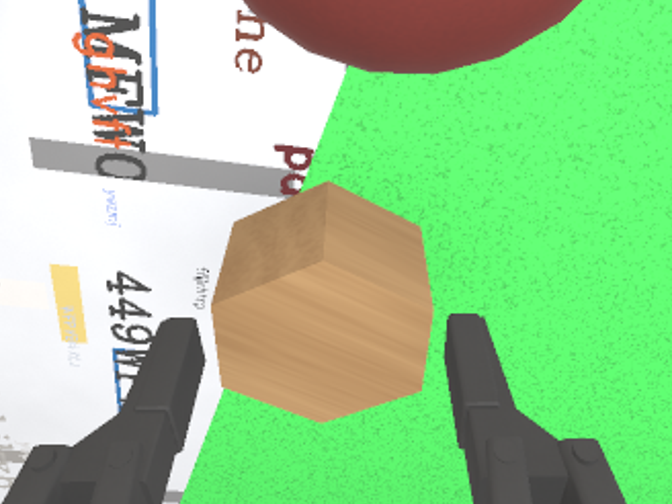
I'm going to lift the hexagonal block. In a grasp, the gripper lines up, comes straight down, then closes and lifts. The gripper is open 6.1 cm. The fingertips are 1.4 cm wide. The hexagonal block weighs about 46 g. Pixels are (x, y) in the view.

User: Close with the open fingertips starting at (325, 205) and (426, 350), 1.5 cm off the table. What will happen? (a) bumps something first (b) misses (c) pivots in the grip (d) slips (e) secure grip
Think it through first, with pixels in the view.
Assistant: Way in: clear.
The fingers overlap it by 1.6 cm from their tips.
Width at the pads: 5.3 cm
Once gripped, the pads press on it head-on.
Weight: about 46 g
Center of mass: (324, 304), 1.7 cm horizontally from the middle of where it's gripped
The pads can hold that.
Answer: e
